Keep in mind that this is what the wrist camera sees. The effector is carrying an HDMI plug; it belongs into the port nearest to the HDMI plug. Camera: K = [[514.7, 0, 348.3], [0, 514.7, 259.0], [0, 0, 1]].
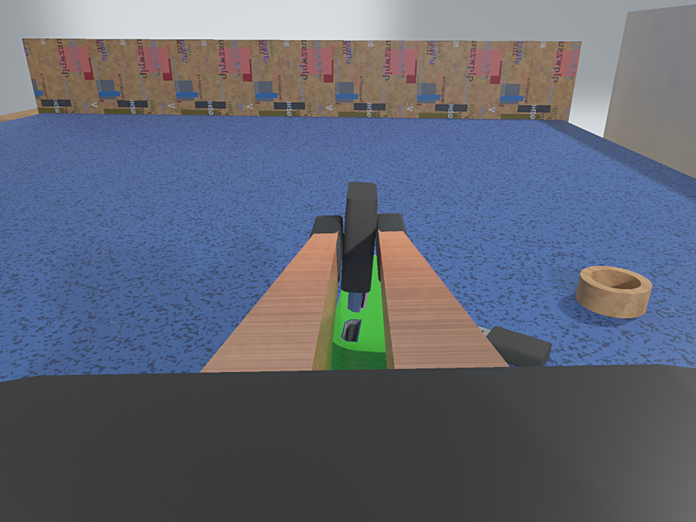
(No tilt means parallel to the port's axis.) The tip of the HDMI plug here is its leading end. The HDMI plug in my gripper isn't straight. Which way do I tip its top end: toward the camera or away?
Away from the camera.
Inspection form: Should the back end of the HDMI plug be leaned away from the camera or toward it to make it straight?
The back end should be leaned 2° away from the camera.
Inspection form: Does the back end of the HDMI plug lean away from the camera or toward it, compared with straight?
The back end leans 2° toward the camera.
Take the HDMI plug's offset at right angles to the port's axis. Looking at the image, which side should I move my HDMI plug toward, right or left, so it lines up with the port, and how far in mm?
Left, 0.9 mm
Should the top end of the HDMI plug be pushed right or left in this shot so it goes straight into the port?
Left.
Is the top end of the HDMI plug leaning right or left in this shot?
Right.
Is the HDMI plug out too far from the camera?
Yes
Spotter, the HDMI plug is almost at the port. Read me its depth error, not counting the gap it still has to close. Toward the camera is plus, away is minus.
-3.0 mm
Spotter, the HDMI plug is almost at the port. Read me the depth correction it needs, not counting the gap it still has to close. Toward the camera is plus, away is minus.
+3.0 mm
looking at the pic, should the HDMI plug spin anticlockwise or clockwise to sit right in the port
clockwise
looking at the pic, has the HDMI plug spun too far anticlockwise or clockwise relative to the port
anticlockwise
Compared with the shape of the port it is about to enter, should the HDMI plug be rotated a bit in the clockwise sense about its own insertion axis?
Yes
